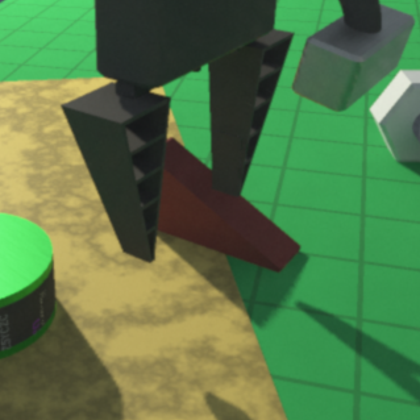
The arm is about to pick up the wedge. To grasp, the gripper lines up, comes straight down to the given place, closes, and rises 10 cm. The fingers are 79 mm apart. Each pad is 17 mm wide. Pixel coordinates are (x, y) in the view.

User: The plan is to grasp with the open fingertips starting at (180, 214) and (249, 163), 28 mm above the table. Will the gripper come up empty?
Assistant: No.
